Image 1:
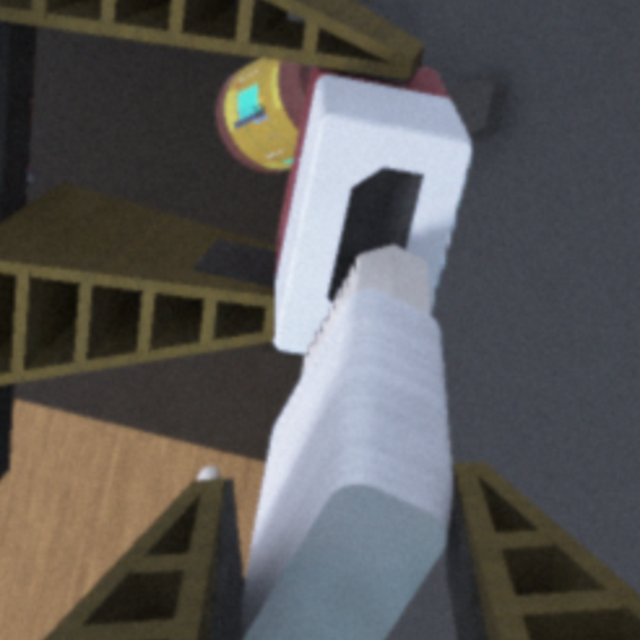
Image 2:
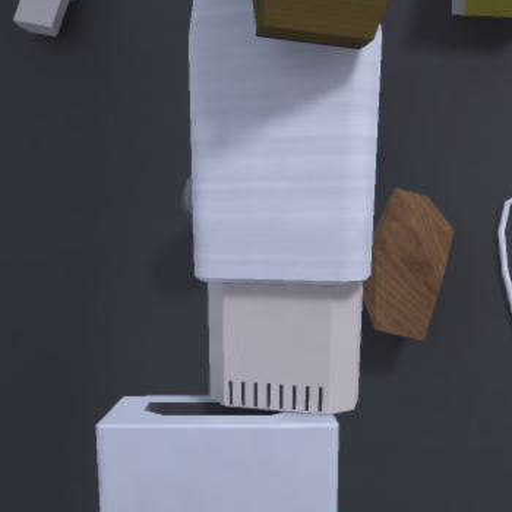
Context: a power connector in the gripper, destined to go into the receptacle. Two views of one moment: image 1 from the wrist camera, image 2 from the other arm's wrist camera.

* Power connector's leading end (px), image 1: (360, 314)
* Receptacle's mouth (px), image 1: (371, 249)
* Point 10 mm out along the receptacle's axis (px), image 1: (377, 282)
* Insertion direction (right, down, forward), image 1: [-0.06, -0.36, 0.93]
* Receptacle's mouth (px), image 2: (219, 408)
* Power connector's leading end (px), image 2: (281, 403)
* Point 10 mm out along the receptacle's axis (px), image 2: (218, 340)
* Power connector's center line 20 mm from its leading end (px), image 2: (282, 263)
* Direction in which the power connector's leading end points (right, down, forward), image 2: [0.01, 0.96, 0.27]
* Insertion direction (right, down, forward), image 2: [0.01, 0.98, 0.18]
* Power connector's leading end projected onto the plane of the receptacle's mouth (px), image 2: (280, 407)
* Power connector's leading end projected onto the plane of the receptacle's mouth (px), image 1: (359, 312)

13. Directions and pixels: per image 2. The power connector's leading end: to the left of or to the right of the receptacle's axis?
Right

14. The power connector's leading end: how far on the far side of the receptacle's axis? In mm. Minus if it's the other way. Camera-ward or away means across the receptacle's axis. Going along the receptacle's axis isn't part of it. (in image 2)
+0.3

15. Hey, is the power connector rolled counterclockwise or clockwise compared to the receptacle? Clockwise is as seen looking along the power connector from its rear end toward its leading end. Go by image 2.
Clockwise

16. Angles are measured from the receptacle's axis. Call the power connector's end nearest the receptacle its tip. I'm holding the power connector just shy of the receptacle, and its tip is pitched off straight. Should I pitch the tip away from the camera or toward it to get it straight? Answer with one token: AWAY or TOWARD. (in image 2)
TOWARD

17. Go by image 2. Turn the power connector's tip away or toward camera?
toward
